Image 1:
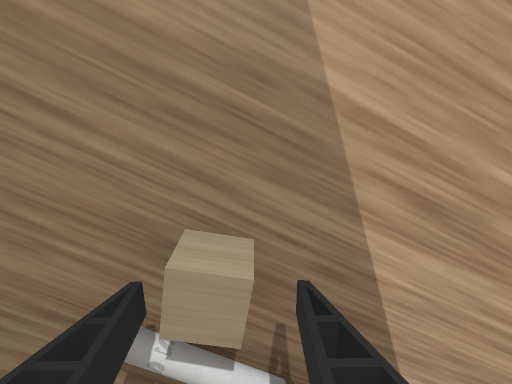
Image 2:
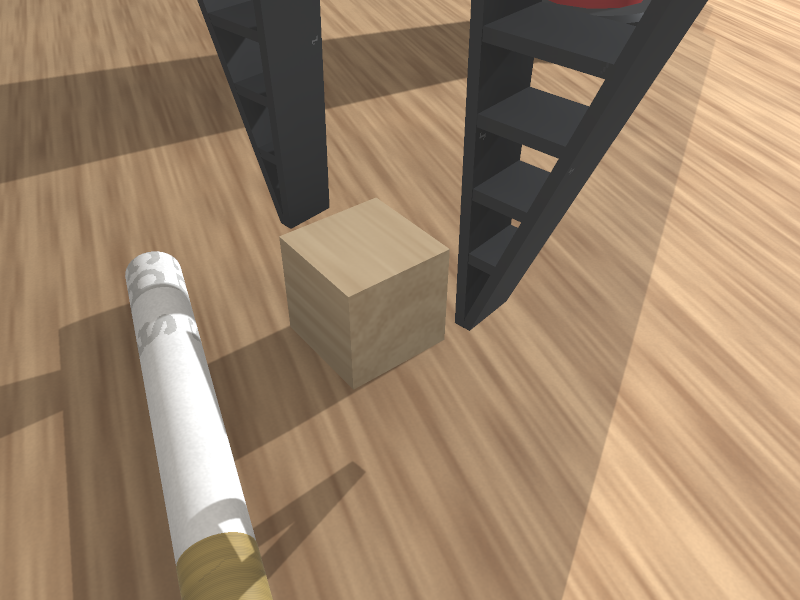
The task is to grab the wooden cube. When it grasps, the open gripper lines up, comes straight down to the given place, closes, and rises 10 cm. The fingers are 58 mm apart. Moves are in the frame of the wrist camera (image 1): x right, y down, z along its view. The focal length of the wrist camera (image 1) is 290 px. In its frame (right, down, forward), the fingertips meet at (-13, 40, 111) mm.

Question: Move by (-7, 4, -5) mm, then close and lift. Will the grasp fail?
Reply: Yes

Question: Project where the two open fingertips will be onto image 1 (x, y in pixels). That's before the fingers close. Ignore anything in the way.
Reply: (120, 315) and (280, 314)

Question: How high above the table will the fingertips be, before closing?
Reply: 34 mm

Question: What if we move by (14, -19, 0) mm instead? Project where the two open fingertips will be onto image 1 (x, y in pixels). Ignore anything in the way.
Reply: (180, 248) and (332, 247)
